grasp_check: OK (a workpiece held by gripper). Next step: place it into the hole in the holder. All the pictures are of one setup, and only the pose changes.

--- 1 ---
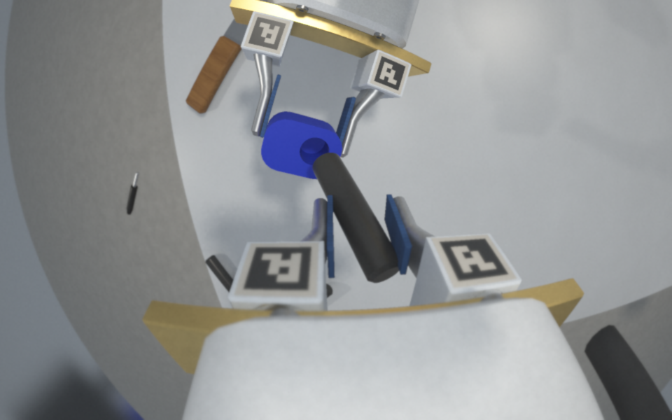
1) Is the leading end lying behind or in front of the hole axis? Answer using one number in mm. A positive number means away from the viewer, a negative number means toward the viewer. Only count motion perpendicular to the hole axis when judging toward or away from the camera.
+2.9

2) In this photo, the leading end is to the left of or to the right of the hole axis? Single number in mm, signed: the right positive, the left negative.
+2.9

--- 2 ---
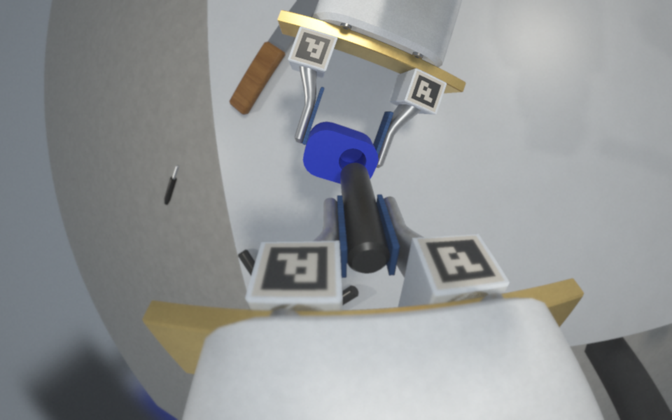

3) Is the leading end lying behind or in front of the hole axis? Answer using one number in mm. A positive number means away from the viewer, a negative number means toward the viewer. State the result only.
+2.1

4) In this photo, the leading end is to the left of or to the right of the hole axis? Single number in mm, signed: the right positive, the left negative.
-0.5

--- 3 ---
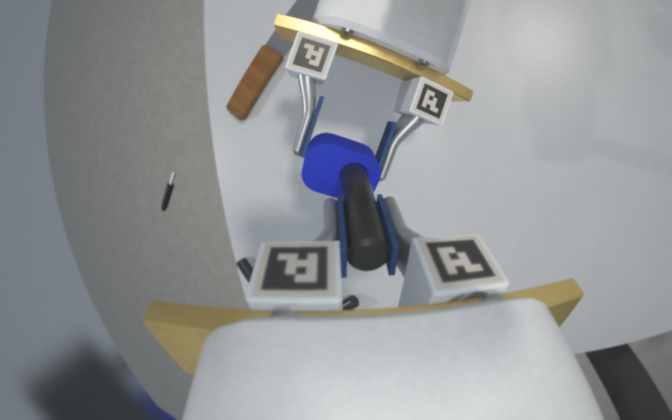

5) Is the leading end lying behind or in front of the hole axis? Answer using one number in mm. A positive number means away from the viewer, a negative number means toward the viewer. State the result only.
0.0

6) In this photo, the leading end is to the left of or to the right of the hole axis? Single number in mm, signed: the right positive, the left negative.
0.0

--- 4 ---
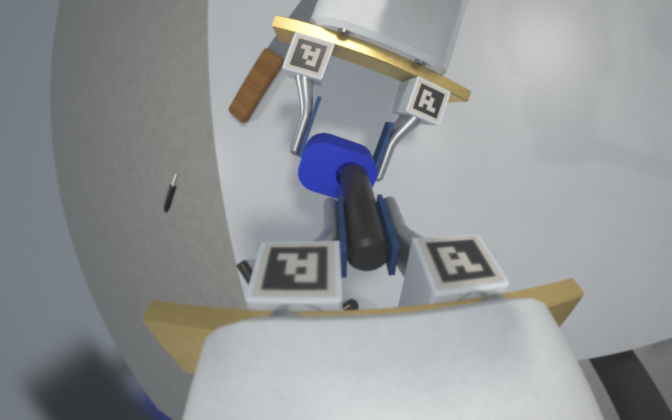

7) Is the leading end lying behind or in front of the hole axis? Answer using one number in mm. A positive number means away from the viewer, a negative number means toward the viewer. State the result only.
+0.4

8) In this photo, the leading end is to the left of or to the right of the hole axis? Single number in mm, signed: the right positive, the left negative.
+1.5

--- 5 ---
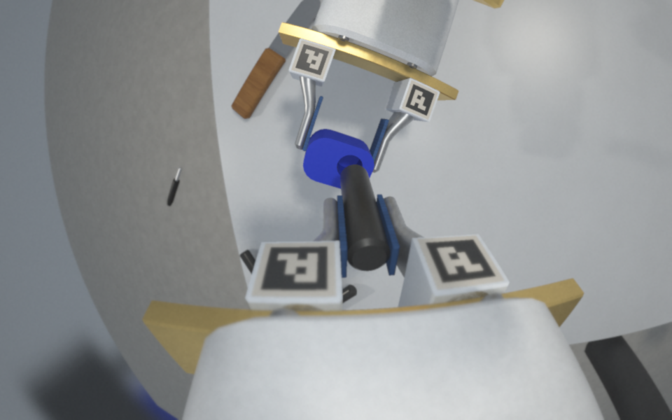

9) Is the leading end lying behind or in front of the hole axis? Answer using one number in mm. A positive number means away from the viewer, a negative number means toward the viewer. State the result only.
-1.9

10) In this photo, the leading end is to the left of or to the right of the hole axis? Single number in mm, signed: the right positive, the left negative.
+1.0

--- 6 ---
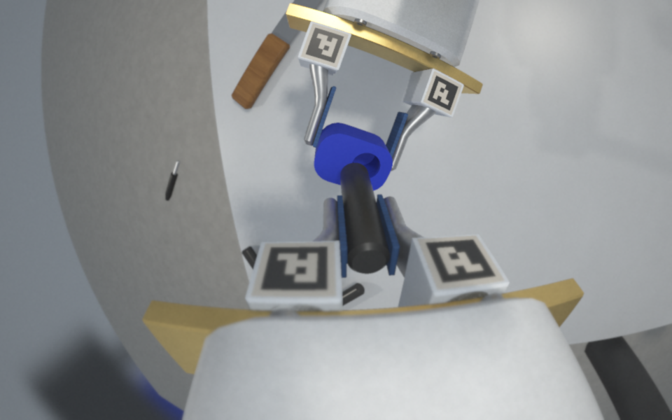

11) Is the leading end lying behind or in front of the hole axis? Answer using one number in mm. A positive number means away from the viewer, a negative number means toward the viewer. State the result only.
+0.9

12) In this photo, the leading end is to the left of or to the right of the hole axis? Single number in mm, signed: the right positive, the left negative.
-5.7

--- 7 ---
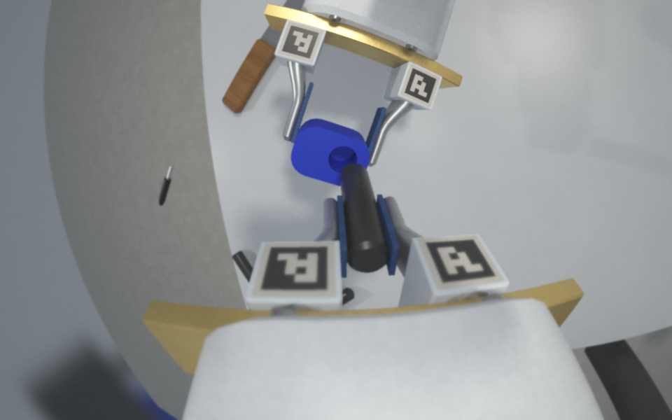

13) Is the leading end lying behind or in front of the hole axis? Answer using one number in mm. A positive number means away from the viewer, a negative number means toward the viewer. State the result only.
+5.9

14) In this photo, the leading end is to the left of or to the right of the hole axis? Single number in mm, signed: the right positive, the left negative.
+3.5

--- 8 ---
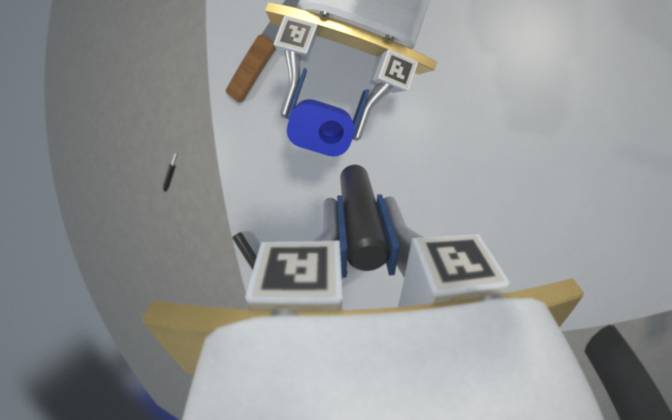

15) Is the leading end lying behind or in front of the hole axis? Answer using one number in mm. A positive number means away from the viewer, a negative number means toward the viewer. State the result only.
+12.6

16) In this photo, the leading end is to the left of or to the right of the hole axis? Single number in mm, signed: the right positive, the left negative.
+7.6
